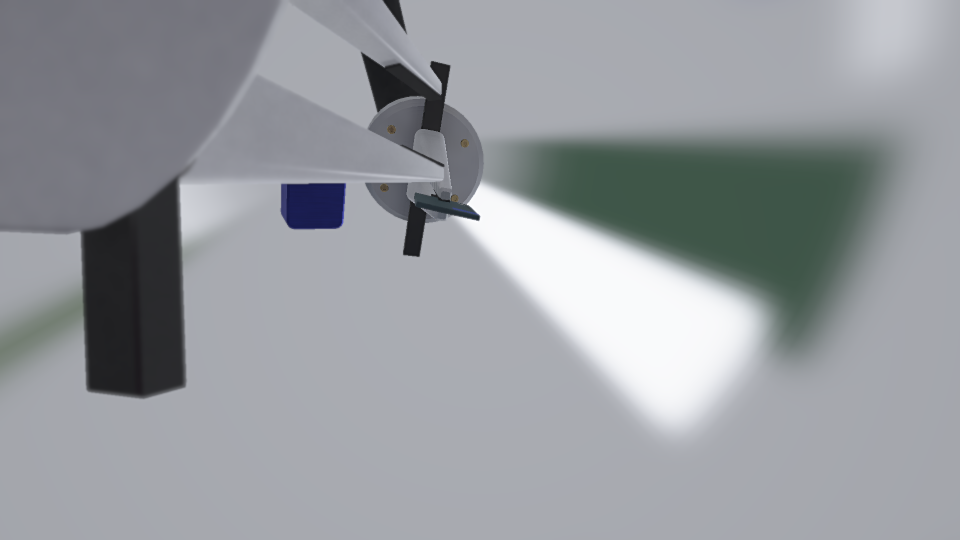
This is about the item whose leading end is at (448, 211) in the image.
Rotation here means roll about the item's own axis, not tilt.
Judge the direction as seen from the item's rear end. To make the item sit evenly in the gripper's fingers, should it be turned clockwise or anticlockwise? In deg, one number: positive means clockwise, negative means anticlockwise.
4

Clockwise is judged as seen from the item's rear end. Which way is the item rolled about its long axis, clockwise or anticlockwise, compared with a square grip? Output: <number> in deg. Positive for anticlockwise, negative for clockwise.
4

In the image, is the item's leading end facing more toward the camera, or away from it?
Toward
